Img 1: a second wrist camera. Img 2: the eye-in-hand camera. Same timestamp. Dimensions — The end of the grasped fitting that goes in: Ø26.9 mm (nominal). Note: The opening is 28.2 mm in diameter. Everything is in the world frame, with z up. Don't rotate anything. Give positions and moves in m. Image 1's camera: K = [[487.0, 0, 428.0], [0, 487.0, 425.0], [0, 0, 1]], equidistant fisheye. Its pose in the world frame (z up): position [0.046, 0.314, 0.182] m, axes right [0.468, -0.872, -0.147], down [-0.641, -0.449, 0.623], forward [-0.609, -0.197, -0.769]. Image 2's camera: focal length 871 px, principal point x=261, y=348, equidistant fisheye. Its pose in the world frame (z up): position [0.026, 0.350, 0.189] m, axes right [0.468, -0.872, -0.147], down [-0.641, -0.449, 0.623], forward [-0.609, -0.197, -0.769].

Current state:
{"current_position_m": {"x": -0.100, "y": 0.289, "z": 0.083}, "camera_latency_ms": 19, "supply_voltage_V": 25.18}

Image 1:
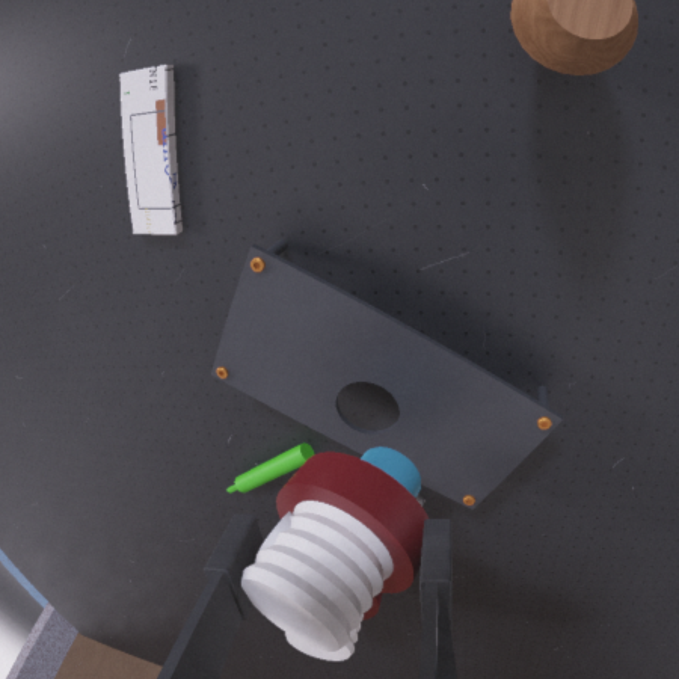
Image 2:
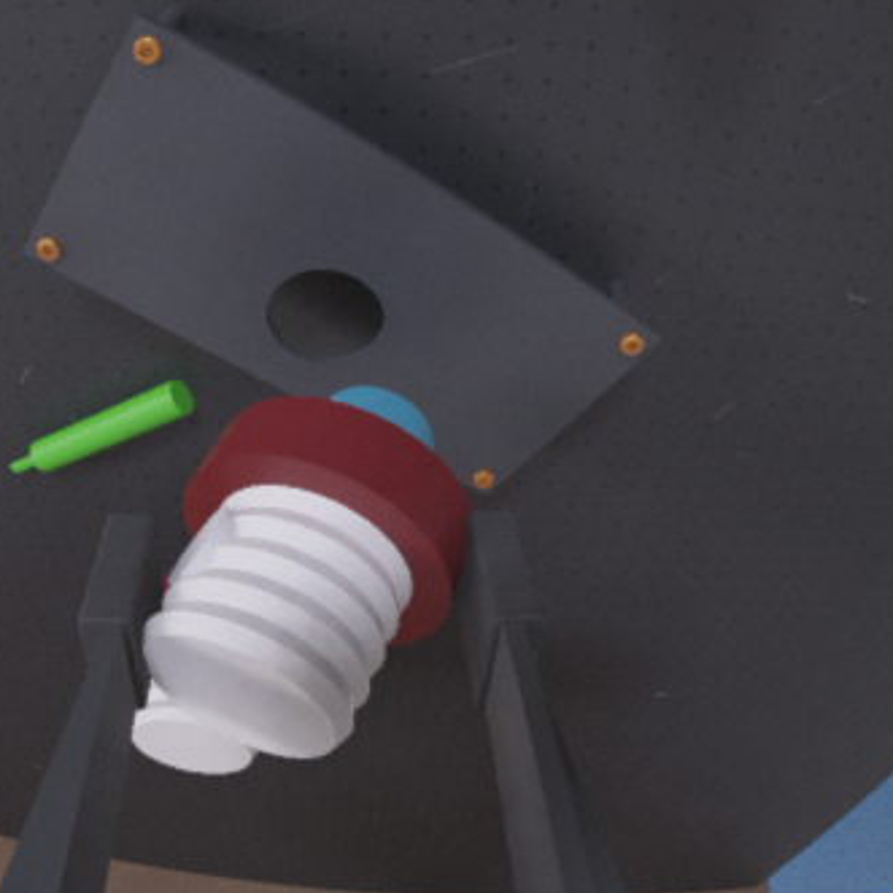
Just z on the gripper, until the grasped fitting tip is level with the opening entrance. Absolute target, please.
{"x": -0.100, "y": 0.289, "z": 0.061}
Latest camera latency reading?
19 ms
